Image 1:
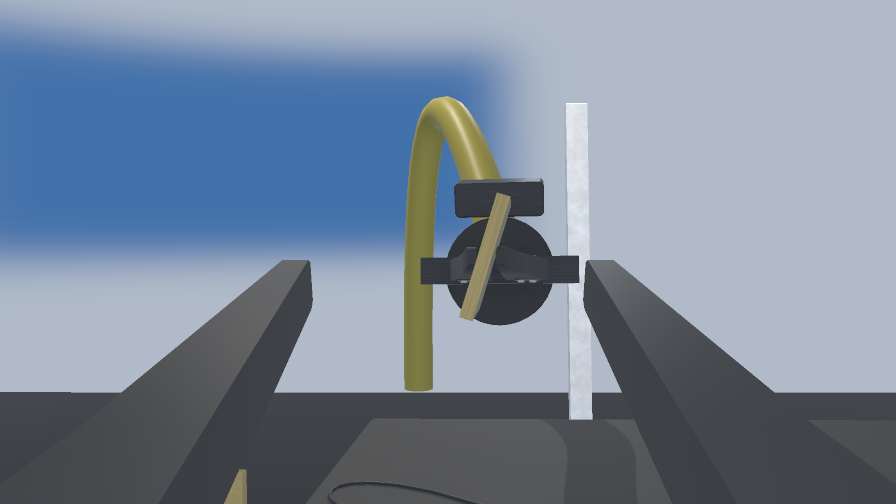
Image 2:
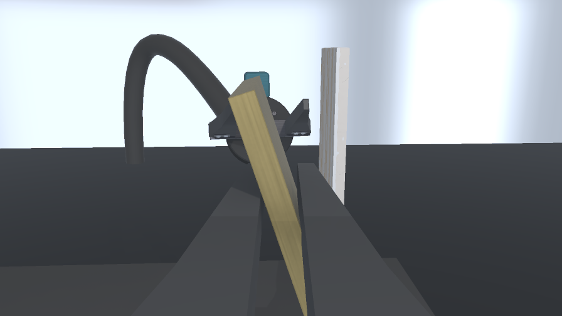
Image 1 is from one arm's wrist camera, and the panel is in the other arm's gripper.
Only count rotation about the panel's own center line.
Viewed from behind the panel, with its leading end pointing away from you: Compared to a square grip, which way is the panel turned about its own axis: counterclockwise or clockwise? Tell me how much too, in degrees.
counterclockwise, 18 deg
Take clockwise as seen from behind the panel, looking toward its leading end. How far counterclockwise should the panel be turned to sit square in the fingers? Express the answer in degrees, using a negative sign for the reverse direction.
-18
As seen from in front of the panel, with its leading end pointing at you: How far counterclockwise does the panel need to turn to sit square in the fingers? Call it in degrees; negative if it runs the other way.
+18
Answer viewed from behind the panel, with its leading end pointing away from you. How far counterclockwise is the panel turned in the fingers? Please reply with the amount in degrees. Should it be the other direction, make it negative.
+18
